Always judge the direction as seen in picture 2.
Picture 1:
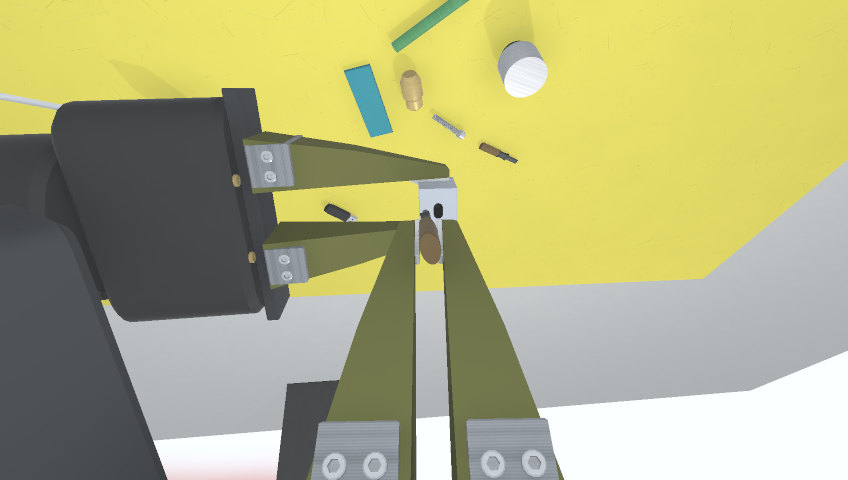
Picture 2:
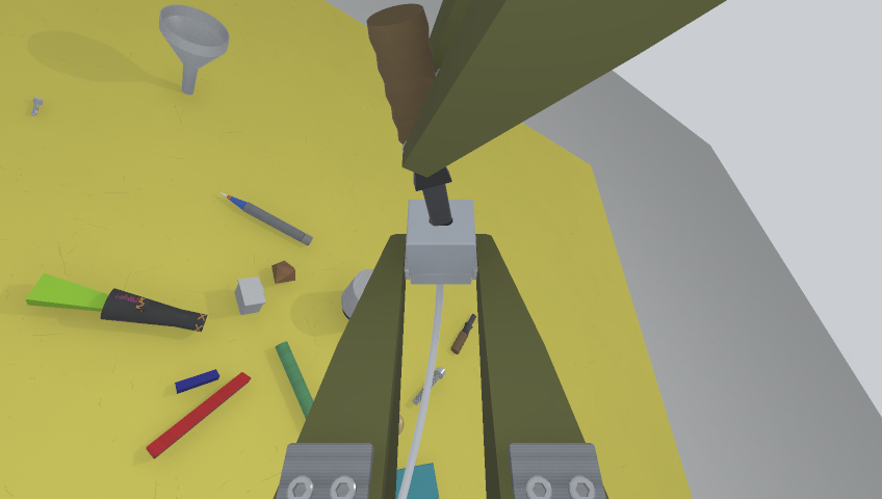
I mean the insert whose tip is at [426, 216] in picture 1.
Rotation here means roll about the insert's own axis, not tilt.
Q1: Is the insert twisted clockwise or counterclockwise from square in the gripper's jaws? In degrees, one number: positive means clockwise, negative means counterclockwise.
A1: -13
